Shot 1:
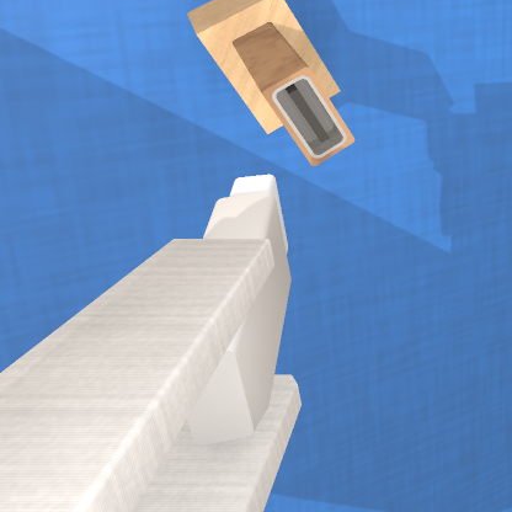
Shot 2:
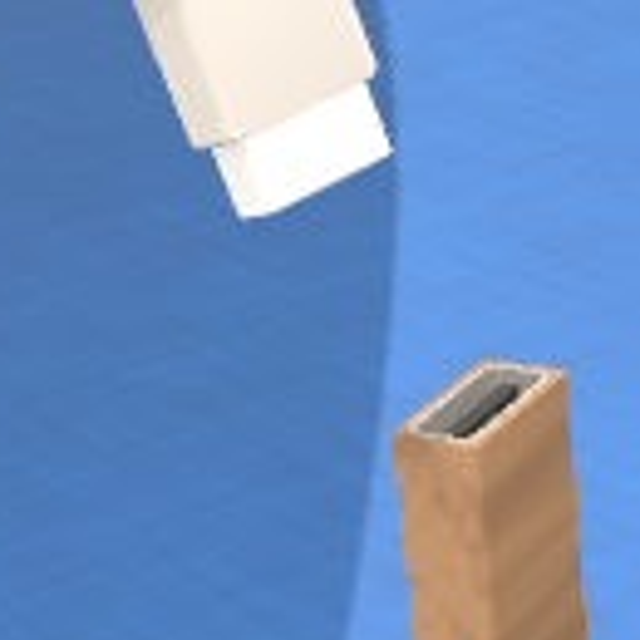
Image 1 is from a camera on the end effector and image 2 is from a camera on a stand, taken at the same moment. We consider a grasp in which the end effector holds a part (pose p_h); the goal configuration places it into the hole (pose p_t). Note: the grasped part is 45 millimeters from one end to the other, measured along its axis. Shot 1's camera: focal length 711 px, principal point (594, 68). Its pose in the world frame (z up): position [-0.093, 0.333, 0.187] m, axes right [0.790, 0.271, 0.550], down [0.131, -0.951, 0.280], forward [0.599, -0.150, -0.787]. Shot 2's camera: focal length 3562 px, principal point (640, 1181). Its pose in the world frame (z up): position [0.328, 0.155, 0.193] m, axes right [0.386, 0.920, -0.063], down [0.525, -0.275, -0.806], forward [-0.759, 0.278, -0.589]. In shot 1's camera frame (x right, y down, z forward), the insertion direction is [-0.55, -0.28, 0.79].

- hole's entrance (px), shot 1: (310, 117)
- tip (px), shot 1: (262, 214)
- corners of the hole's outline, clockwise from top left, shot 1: (273, 94), (304, 76), (345, 139), (316, 157)
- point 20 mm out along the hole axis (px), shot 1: (332, 149)
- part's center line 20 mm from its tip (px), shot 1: (244, 282)
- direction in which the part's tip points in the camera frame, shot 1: [-0.25, -0.42, 0.87]
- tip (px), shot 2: (316, 185)
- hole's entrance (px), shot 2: (479, 402)
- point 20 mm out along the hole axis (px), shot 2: (464, 238)
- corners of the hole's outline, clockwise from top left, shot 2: (411, 431), (489, 366), (546, 375), (469, 440)
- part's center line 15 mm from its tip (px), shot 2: (266, 58)
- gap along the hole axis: 24.8 mm
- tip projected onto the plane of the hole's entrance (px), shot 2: (340, 388)
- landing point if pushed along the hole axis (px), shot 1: (242, 166)
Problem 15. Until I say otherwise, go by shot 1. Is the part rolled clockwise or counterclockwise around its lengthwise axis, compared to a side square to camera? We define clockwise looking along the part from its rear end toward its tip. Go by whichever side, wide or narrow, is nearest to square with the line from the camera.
counterclockwise
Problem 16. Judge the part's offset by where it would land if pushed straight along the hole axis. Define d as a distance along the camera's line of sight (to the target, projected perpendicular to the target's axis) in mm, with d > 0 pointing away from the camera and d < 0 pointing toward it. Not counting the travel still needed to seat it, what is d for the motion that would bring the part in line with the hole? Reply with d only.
-3.4
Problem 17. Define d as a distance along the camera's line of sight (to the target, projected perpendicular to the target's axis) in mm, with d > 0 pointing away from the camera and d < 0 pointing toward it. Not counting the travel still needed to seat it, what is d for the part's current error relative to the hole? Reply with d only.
3.4
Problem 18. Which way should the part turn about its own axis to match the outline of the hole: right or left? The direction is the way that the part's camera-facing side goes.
left
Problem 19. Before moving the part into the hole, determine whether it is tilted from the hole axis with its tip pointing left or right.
right
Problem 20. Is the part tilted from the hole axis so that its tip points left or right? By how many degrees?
19° right
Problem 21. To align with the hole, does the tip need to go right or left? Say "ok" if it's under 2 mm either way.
right
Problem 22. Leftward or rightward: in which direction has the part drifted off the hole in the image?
Leftward
